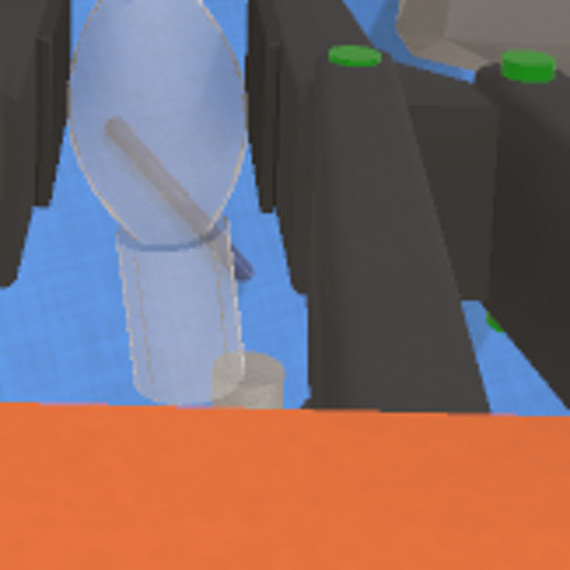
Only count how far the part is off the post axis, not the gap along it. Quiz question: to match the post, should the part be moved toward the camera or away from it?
Away from it
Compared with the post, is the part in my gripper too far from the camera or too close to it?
It's too close to the camera.
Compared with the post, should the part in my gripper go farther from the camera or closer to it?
It should go farther from the camera.
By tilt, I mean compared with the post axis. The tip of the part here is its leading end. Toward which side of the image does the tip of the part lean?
Right
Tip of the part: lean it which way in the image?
Left
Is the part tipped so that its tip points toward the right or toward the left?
Its tip points toward the right.
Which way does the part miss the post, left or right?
left
